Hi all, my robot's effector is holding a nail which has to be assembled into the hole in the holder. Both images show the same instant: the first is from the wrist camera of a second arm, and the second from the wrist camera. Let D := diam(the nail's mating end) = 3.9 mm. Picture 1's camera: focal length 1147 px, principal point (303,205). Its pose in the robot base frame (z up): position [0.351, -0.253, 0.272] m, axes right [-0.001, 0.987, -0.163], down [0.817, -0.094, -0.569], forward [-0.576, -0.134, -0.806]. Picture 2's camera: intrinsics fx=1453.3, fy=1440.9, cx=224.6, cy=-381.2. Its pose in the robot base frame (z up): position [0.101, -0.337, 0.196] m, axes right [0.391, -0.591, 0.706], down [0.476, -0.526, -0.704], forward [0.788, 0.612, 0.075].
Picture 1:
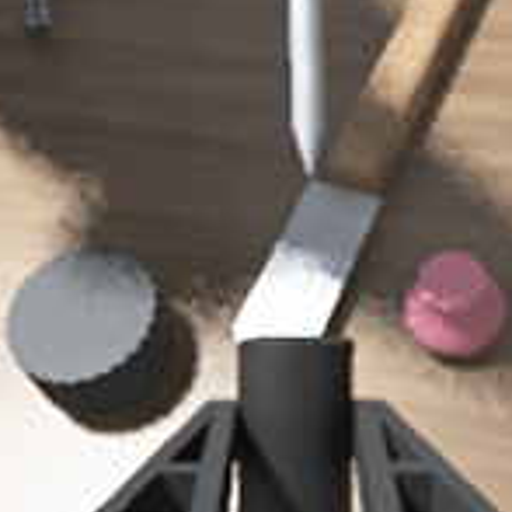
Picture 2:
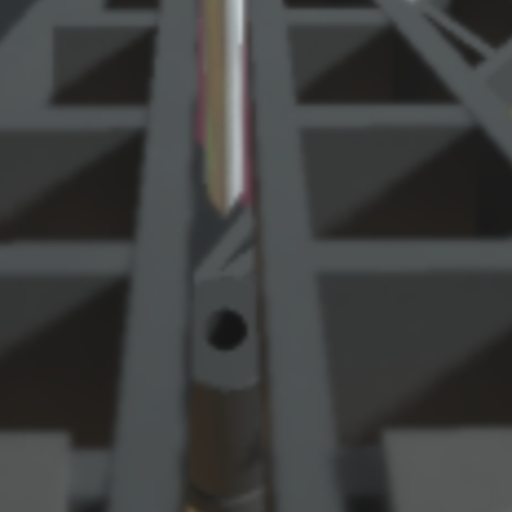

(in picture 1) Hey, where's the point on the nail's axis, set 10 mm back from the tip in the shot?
(308,93)
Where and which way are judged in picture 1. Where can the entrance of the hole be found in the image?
(296,337)
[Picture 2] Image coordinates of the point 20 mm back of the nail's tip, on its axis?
(223,113)
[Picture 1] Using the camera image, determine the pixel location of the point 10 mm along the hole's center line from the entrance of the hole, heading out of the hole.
(296,257)
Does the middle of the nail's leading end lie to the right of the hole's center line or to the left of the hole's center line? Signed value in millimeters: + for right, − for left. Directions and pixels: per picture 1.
+1.6
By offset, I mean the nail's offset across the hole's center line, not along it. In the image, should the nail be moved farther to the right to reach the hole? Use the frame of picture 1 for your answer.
No
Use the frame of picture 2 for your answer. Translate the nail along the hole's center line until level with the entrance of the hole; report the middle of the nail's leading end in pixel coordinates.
(226,310)
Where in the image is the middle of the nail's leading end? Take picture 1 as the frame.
(310,173)
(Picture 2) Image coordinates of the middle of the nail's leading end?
(223,215)
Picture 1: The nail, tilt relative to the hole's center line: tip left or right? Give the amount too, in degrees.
2 degrees right
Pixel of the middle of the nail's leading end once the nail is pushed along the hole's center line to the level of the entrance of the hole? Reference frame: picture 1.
(309,338)
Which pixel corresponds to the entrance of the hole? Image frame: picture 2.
(225,329)
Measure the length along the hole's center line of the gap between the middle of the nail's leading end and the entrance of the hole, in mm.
20.3
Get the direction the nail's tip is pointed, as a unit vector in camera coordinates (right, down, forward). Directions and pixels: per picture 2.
[0.00, 0.80, 0.60]
